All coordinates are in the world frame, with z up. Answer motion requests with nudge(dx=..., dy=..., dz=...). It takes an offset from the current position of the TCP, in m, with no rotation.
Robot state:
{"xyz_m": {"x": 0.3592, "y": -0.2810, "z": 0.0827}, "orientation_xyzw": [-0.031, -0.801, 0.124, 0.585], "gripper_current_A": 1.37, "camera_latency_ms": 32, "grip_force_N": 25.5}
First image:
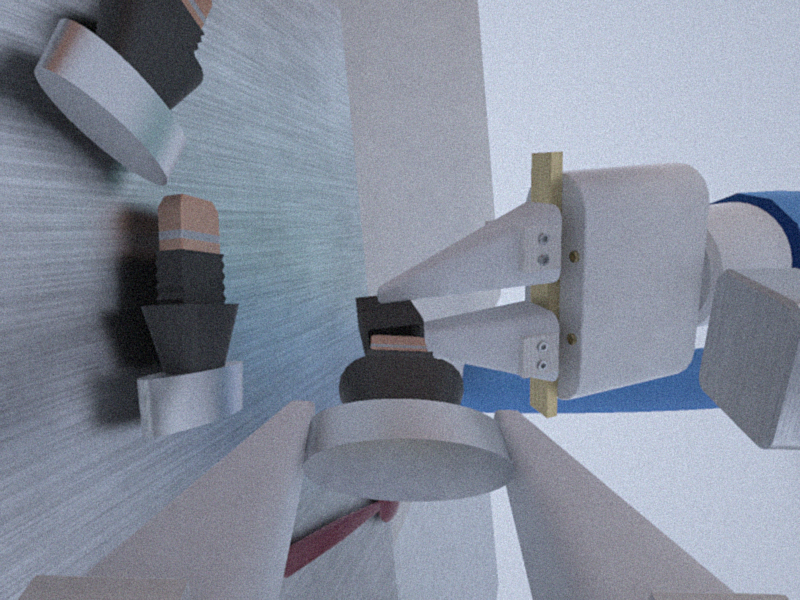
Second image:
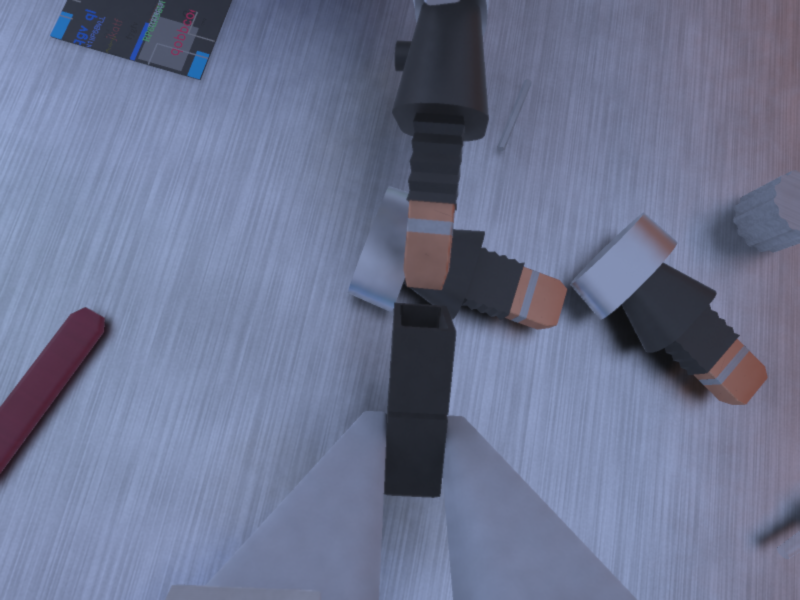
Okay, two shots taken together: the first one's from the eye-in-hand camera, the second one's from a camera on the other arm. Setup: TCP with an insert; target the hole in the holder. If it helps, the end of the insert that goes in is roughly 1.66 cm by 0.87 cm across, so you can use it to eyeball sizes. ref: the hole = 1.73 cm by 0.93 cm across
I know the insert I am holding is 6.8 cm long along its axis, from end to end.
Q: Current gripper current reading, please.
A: 1.37 A

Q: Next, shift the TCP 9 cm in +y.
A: nudge(dx=0.0000, dy=0.0900, dz=0.0000)
